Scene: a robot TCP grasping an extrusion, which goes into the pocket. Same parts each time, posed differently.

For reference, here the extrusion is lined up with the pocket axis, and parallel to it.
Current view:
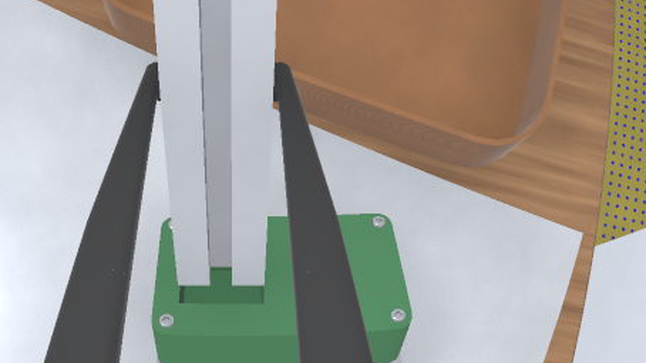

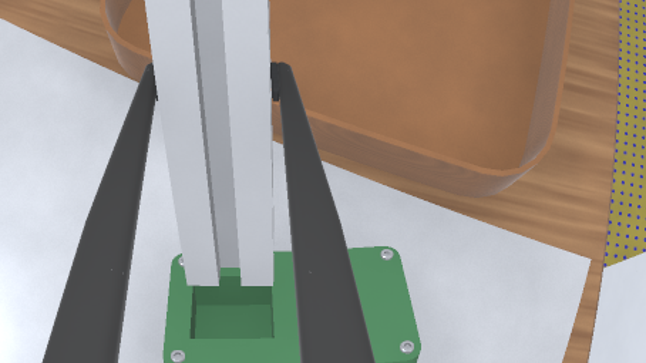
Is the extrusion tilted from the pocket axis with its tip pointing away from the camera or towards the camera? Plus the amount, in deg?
2° away
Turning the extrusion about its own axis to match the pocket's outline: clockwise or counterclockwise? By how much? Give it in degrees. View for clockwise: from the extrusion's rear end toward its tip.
3° counterclockwise
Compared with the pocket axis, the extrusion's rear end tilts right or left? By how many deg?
2° left
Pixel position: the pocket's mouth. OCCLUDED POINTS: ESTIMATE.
(232, 306)

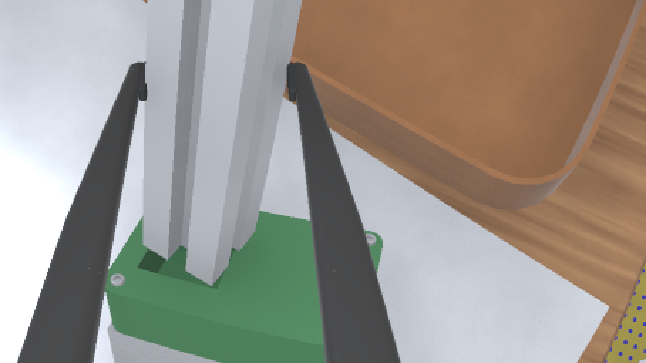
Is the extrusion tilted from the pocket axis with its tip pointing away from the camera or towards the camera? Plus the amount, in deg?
9° away
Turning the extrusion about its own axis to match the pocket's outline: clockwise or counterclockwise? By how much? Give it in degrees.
13° counterclockwise
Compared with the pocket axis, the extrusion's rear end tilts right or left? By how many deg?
5° right
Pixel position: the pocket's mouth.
(191, 249)

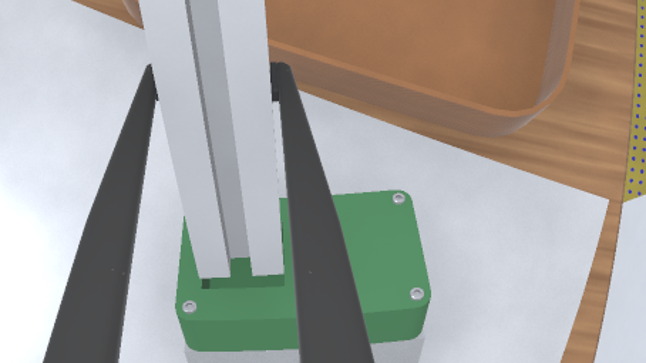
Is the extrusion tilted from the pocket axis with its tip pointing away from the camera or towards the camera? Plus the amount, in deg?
0°
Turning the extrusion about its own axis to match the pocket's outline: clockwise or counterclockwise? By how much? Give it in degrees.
1° clockwise
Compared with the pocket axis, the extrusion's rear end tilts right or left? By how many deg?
0°
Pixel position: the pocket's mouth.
(243, 254)

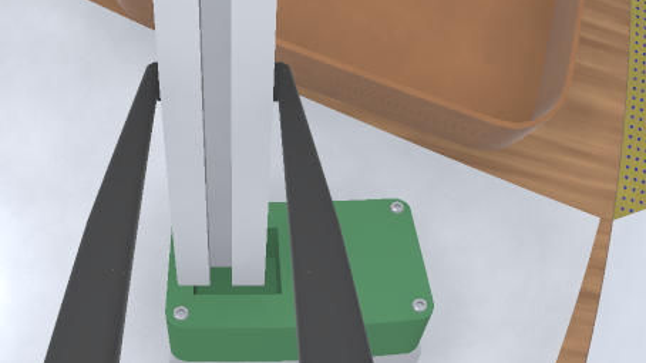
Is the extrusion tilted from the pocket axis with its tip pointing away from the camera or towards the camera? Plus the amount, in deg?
2° towards
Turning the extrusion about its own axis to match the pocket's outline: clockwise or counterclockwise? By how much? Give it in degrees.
0°
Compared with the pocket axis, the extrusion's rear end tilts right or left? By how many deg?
0°
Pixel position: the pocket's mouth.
(237, 260)

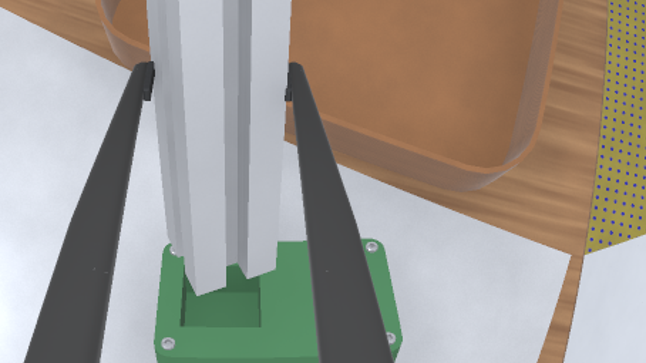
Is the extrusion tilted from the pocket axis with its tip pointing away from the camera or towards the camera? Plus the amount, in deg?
0°
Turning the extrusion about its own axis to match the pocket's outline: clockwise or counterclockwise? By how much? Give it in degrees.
24° clockwise
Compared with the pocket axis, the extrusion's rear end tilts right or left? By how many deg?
0°
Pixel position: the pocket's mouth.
(221, 295)

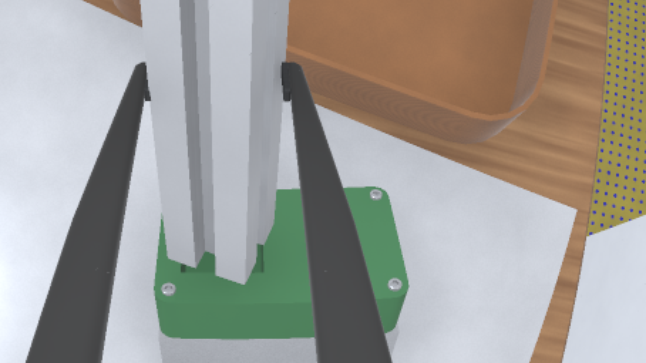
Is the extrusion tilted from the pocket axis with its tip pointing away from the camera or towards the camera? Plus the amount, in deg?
4° away
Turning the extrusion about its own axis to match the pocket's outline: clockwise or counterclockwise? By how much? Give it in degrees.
22° counterclockwise
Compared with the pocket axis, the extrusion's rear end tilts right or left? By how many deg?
0°
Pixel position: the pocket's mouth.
(222, 241)

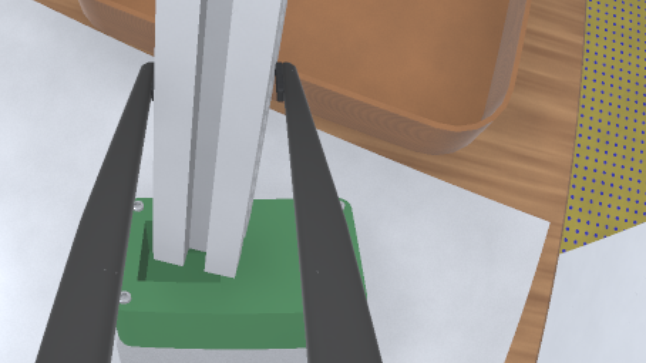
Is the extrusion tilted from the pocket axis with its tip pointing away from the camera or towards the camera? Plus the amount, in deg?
6° away
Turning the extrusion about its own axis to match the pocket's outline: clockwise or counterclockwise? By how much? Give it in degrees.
12° counterclockwise
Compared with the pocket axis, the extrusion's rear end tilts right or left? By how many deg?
4° right
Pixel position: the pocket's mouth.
(180, 250)
